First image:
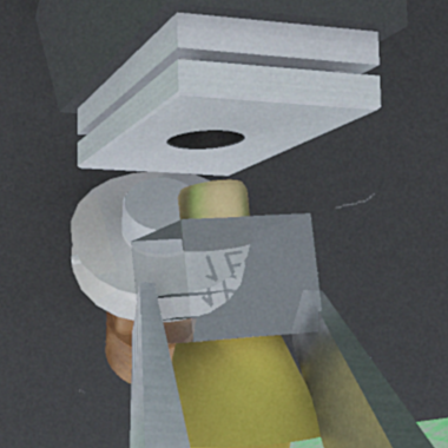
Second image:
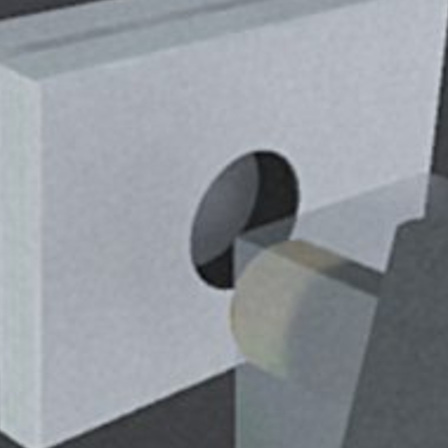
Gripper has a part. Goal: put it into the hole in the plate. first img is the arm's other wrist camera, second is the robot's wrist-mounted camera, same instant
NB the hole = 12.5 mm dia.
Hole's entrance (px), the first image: (205, 140)

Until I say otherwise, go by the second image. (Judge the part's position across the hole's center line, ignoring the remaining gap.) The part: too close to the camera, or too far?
Too close
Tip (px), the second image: (274, 299)
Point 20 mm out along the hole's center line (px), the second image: (420, 309)
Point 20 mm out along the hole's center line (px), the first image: (207, 257)
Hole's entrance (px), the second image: (246, 220)
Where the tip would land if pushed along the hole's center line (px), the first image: (210, 130)
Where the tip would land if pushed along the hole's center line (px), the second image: (197, 257)
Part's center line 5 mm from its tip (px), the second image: (317, 319)

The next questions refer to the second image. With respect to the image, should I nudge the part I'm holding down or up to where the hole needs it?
up

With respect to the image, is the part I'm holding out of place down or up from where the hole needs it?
down
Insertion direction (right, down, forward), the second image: [-0.77, -0.38, 0.52]
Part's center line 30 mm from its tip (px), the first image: (230, 373)
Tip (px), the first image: (211, 187)

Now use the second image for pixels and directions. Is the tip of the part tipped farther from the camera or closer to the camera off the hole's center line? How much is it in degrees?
Farther, 4°

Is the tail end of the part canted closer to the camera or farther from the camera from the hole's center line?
Closer
